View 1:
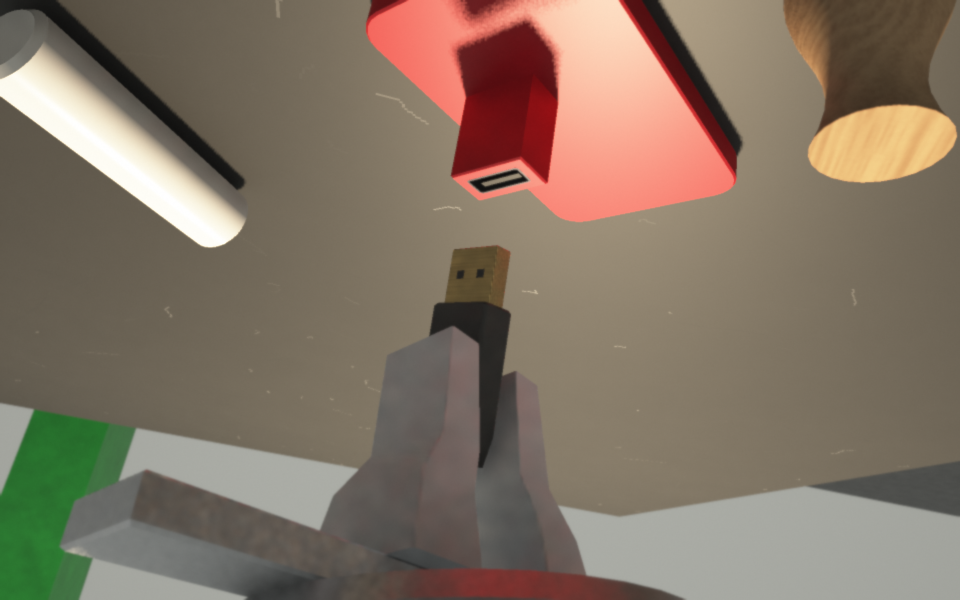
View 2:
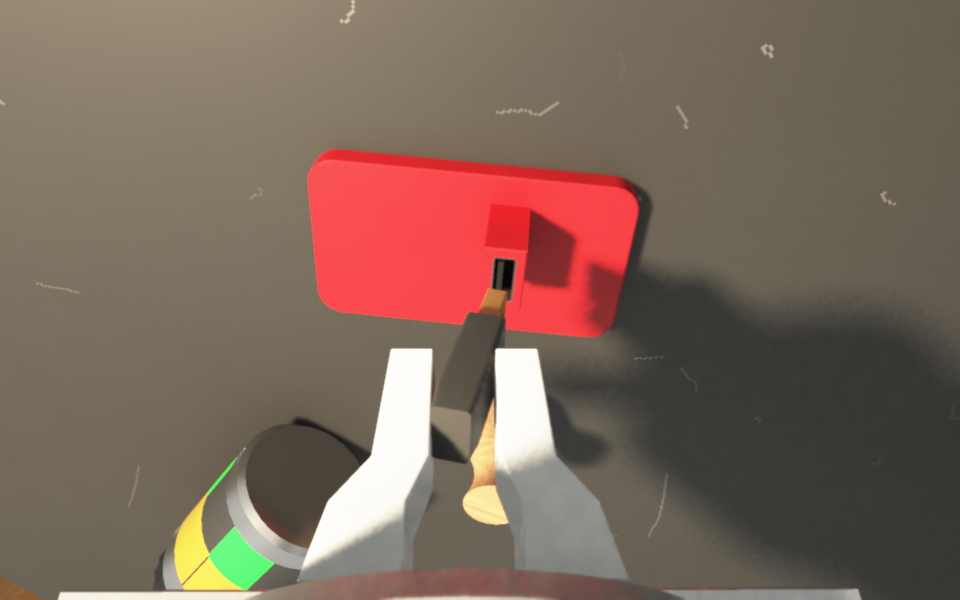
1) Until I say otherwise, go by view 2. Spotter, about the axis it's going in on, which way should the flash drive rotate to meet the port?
Clockwise

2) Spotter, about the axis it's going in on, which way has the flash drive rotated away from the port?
Counterclockwise

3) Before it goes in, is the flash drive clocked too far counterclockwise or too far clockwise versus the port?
counterclockwise

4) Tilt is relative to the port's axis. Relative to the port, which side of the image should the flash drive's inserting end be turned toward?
Left

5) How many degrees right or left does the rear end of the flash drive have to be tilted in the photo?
8° right.

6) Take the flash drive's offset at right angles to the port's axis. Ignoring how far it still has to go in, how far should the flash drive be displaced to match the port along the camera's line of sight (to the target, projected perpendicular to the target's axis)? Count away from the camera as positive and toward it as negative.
+2 mm

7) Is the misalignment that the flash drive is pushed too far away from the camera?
No

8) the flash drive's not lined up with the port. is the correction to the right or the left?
to the right

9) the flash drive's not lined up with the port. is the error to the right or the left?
to the left

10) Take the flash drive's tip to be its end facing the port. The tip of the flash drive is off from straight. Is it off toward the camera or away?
away

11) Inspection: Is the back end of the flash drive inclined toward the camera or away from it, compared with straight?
The back end is inclined 6° toward the camera.

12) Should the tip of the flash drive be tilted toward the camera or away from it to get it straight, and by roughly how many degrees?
Toward the camera, 6°
